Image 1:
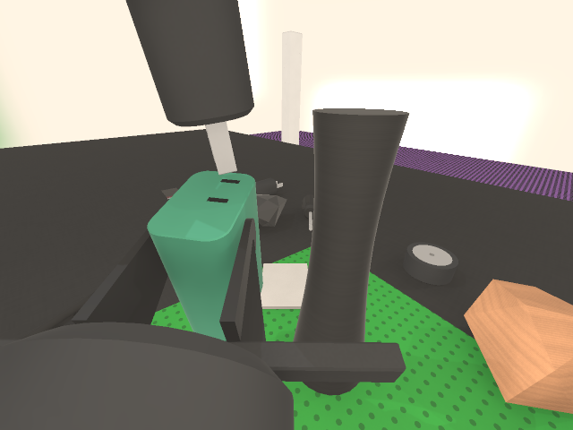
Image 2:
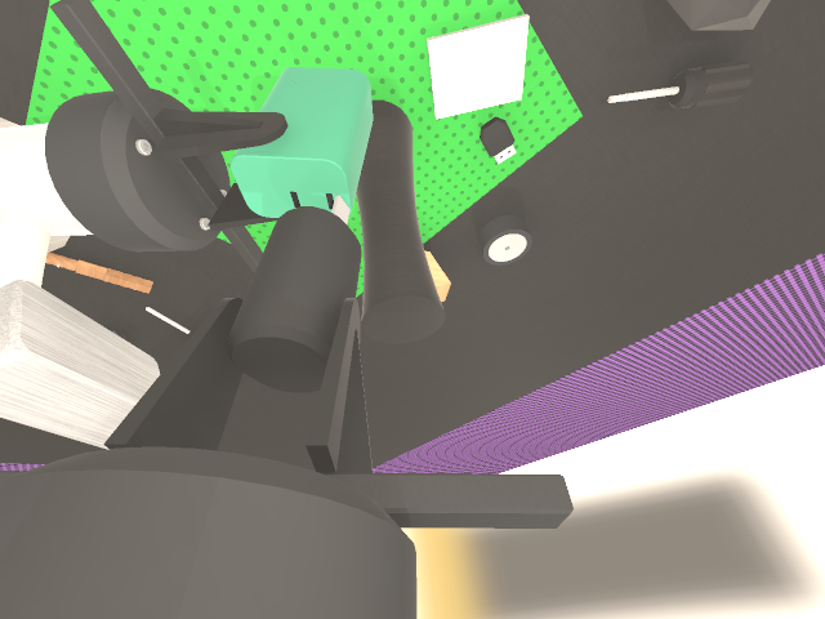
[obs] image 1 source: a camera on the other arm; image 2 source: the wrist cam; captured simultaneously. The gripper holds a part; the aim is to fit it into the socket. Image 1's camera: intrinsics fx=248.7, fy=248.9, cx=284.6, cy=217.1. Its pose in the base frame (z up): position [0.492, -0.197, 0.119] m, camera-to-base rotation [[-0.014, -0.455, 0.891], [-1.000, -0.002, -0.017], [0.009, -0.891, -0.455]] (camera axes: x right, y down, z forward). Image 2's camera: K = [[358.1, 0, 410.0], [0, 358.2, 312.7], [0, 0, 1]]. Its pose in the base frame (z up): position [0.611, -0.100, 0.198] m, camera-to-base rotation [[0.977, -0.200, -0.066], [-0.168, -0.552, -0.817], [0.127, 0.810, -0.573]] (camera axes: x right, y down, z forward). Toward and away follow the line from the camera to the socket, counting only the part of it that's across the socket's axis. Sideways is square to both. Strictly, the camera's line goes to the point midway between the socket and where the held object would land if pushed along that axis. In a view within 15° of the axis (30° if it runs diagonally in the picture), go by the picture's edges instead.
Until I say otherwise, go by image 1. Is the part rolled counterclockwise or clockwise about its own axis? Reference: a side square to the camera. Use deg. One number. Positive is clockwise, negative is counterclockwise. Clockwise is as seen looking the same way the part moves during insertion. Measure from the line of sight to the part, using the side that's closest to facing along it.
-3
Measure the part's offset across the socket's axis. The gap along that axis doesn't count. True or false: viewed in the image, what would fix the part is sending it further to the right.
False
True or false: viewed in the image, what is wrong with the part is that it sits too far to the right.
True
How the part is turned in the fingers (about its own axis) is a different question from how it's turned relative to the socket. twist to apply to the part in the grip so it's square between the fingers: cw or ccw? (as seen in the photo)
cw
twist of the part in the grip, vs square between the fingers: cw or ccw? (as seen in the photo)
ccw
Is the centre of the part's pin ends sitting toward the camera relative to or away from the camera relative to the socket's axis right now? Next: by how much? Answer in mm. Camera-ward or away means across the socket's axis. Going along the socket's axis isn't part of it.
6.6 mm away
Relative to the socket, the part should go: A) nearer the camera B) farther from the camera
A
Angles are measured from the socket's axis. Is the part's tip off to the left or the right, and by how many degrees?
The right, 5°
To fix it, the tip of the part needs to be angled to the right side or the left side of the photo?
It needs to be angled to the left side.
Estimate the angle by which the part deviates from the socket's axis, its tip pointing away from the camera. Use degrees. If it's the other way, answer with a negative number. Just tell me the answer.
-6
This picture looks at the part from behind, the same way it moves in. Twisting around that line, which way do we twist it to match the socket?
Clockwise.
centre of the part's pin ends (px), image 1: (225, 166)
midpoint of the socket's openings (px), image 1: (224, 190)
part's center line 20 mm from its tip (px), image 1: (210, 107)
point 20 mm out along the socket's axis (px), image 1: (214, 134)
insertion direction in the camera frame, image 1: [-0.01, 0.78, 0.62]
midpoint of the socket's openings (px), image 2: (313, 201)
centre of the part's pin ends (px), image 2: (328, 210)
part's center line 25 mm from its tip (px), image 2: (315, 257)
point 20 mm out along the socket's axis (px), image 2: (299, 241)
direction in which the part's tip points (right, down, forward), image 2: [0.00, -0.76, 0.65]
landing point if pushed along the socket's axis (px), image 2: (331, 199)
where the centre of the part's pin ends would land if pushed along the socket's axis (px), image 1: (227, 180)
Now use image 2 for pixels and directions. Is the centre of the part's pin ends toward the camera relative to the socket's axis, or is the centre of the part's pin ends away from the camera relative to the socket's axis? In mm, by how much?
3.8 mm toward
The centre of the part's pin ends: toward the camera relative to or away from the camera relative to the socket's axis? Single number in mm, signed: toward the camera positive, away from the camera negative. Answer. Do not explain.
+3.8
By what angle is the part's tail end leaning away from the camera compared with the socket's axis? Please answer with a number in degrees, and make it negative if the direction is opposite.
-8
